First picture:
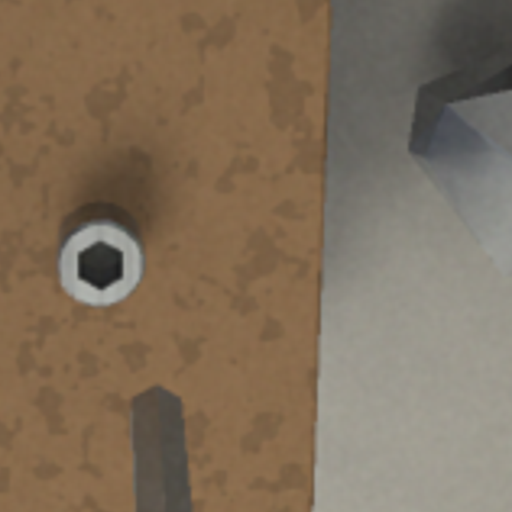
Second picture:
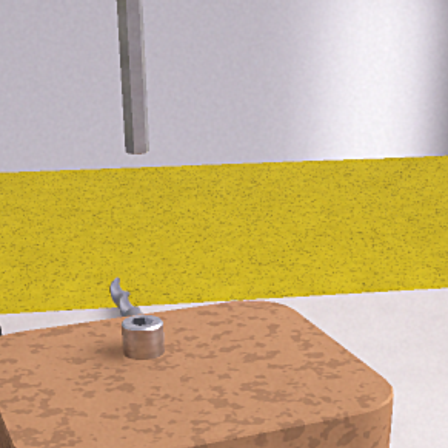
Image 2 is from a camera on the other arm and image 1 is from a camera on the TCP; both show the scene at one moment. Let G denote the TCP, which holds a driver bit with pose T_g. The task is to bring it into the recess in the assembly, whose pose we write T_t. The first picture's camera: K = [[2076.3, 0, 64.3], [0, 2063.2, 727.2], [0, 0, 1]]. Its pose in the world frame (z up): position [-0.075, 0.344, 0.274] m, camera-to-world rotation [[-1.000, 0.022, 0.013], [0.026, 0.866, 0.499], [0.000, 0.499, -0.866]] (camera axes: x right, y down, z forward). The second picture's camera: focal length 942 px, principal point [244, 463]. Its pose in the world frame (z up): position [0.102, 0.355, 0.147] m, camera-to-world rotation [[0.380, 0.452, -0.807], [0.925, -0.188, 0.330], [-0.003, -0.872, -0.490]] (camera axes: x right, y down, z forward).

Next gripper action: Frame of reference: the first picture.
Shift the driver bit 3.9 mm left and 2.5 mm toward the camera. Then slide it straight in.
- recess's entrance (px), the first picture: [100, 265]
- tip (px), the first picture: [156, 410]
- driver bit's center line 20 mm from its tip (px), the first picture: [162, 507]
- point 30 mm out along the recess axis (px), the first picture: [106, 373]
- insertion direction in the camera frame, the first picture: [0.00, -0.50, 0.87]
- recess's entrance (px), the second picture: [142, 321]
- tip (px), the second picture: [137, 152]
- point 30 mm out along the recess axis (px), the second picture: [133, 173]
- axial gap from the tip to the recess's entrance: 33.0 mm
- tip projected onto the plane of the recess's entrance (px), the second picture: [146, 313]
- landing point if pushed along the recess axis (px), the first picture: [143, 286]

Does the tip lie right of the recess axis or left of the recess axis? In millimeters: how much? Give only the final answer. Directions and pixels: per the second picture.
right, 1.0 mm

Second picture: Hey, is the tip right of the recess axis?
yes
